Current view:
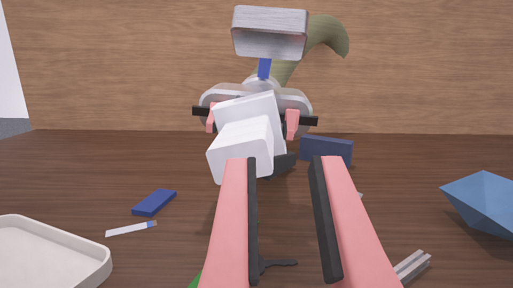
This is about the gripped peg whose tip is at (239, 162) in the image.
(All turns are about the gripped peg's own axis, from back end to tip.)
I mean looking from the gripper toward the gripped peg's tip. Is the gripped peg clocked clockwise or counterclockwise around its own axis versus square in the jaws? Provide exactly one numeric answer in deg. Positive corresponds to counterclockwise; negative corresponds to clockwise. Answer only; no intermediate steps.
-18
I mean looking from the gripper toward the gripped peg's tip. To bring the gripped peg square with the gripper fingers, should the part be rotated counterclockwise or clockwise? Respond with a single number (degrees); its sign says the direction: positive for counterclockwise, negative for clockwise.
+18
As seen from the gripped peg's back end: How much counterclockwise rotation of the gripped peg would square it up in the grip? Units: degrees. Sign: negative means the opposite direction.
+18
